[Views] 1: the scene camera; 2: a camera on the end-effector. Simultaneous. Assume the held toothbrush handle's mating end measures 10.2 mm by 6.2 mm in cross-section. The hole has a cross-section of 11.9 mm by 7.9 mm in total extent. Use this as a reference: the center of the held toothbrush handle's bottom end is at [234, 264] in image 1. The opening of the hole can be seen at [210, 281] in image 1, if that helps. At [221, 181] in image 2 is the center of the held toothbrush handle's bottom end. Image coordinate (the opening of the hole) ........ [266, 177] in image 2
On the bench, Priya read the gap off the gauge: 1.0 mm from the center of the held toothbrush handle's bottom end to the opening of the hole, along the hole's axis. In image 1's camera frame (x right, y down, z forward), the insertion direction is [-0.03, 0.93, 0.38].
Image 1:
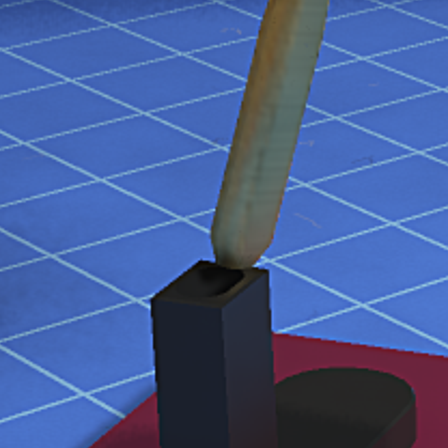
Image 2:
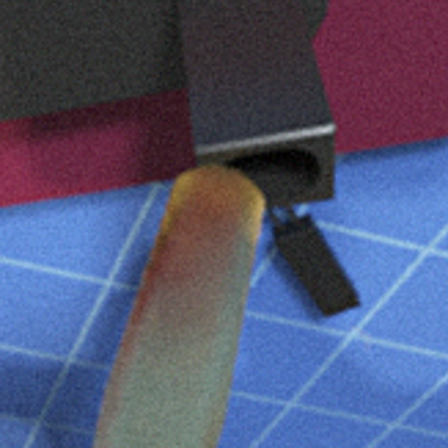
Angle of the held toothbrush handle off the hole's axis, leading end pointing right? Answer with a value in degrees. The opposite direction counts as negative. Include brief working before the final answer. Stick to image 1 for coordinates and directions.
Leading end at [234, 264]
30 mm back along its center line: [283, 66]
If it were straight, that would be at [223, 66]
The difference has a component of 59.8 px right
At about 7.24 px/mm, that's 59.8 / 7.24 = 8.3 mm
Its back end leans asin(8.3 / 30) = 16° that way, so its leading end points left
Answer: -16

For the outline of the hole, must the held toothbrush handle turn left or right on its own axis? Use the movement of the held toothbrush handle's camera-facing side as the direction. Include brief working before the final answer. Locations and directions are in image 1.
Across its leading end, its midline runs from [225, 259] to [243, 268]
Matched to the hole, that would run from [222, 260] to [246, 268]
So it's rolled about 18° left
Answer: Right

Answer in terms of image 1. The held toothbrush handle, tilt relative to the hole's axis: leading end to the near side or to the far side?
Near side

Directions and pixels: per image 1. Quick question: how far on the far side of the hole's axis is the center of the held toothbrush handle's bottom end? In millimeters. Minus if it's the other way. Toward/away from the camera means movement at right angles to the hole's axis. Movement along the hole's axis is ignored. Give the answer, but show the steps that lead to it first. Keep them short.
Image 1: leading end at [234, 264], hole at [210, 281]
Image 2: leading end at [221, 181], hole at [266, 177]
Let g be the gap along the axis, d the offset away from image 1's camera, and s the offset to the right in image 1
s ≈ 3.6 mm
In image 1 it looks 2.4 mm out along the axis: 0.93 g + 0.38 d = 2.4
In image 2 it looks -4.9 mm across the axis (right is positive): -0.92 d - 0.39 s = -4.9
Solving: g = 1.0 mm, d = 3.8 mm
Answer: 3.8
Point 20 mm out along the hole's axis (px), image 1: [202, 150]
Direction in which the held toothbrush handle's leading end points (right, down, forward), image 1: [-0.28, 0.93, 0.22]
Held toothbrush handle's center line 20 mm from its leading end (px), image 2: [194, 289]
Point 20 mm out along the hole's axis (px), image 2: [292, 312]
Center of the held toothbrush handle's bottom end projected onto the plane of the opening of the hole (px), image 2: [221, 175]
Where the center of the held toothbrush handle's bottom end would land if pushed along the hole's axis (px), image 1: [234, 270]

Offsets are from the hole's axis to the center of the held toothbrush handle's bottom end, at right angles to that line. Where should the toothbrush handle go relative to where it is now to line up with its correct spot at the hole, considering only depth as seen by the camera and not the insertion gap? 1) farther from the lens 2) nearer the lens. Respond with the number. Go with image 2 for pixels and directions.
1

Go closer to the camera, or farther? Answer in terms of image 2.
Farther.
